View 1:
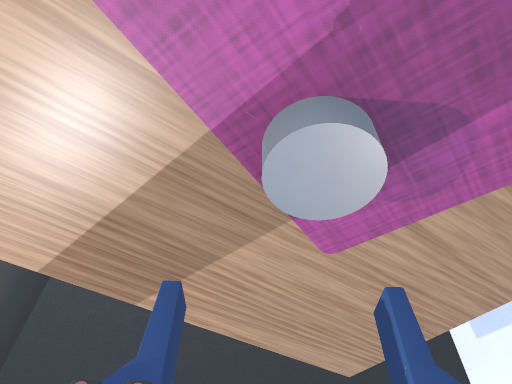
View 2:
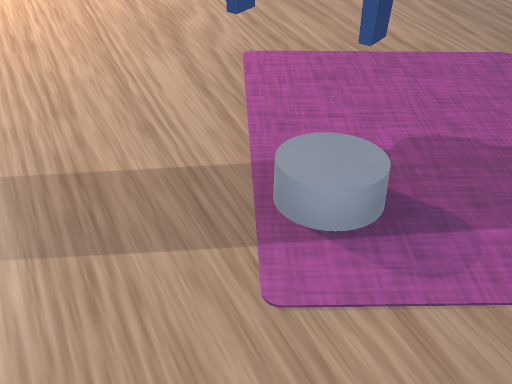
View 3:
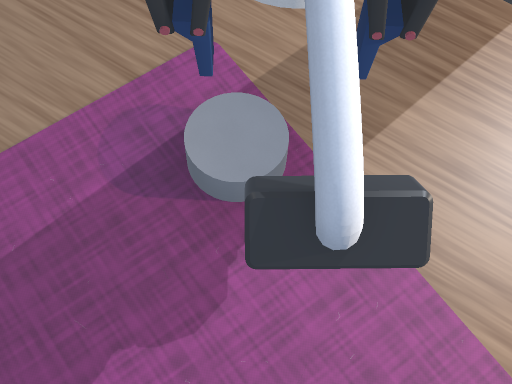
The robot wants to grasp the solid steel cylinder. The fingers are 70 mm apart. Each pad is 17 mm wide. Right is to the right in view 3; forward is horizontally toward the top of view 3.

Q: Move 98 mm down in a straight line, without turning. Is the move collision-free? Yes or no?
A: No
